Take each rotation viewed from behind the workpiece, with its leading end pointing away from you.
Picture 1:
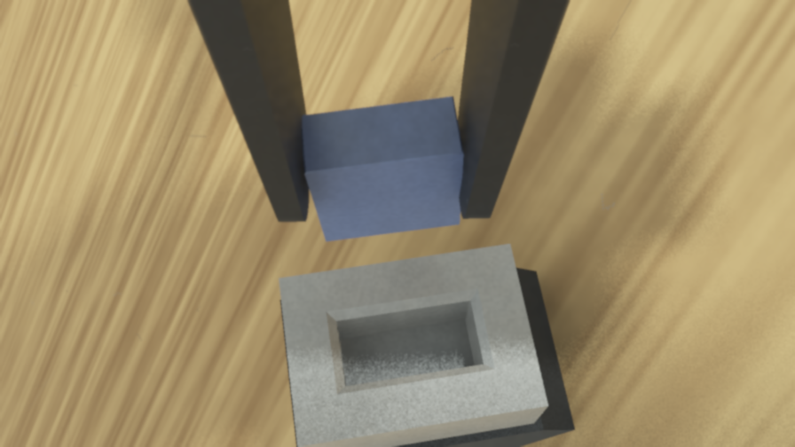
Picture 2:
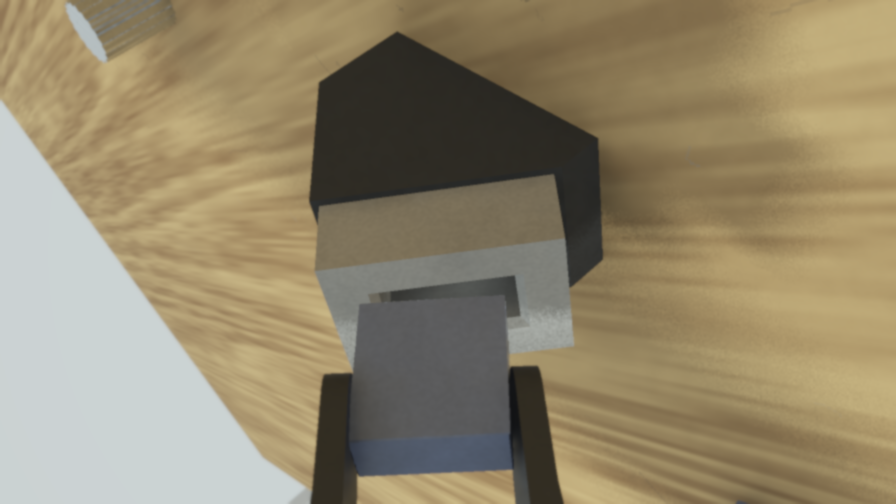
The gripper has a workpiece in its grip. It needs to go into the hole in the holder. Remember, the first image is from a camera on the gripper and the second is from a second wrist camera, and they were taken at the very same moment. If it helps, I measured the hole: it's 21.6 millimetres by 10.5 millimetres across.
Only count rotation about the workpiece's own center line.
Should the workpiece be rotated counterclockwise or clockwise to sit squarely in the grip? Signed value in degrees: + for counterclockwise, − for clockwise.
-6
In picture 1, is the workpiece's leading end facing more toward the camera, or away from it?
away
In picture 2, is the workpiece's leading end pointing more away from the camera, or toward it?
away
